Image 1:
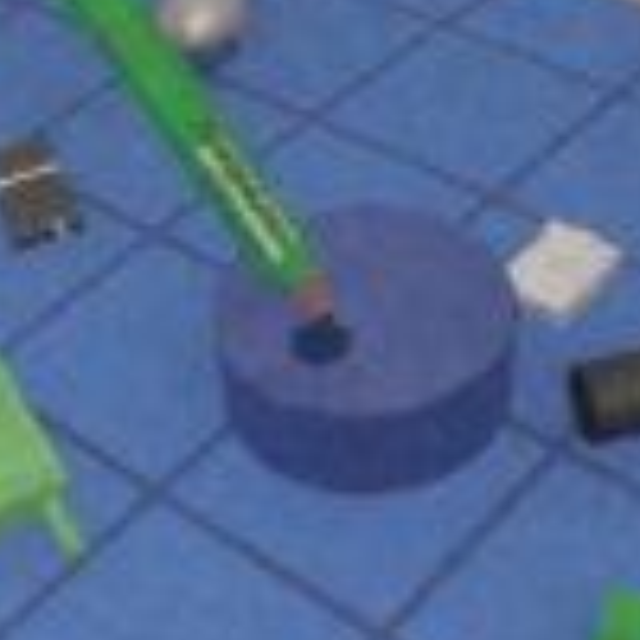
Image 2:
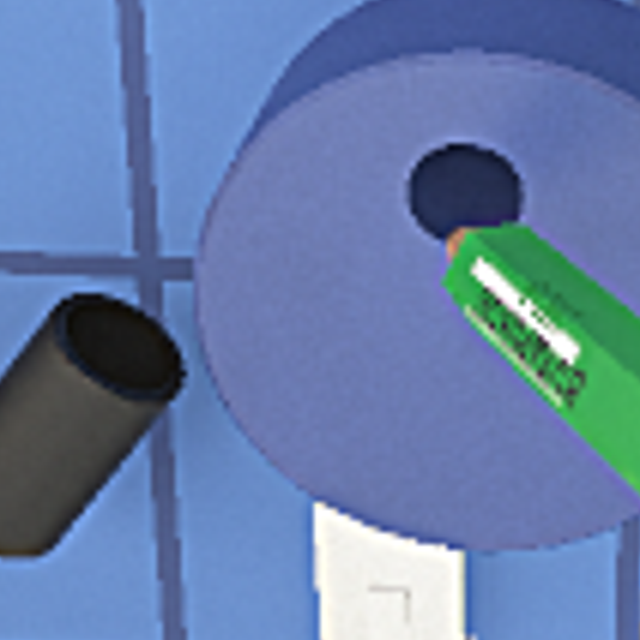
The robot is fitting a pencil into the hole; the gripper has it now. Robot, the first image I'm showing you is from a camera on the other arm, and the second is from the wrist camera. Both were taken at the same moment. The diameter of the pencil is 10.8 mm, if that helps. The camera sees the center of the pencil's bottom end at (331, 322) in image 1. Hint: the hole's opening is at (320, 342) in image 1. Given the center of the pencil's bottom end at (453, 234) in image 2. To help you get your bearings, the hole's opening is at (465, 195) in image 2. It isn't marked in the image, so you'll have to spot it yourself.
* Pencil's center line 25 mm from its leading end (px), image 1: (262, 224)
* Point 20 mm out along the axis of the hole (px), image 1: (313, 262)
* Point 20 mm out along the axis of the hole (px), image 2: (436, 292)
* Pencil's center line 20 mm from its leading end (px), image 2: (516, 291)
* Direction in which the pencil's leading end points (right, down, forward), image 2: [-0.43, -0.16, 0.89]
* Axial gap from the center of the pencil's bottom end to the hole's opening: 3.5 mm
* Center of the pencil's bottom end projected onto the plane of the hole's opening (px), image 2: (458, 218)
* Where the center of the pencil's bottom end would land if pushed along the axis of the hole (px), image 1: (332, 336)
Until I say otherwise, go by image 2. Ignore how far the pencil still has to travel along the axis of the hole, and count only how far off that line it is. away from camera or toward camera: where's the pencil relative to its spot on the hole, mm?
away from camera, 2.7 mm
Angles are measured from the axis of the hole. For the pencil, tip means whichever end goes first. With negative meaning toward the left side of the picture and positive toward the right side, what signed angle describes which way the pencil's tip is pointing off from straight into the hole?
-20.7°
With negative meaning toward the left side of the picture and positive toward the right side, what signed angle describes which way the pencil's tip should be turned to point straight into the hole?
+20.7°
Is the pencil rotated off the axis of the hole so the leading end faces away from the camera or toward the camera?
Away
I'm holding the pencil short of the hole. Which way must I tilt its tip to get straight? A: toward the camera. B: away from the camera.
A
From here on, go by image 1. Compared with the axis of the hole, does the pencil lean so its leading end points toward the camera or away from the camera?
Toward
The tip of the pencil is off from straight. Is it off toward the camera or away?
toward
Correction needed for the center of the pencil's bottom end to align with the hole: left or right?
Left
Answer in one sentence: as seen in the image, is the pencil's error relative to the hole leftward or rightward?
Its error is rightward.
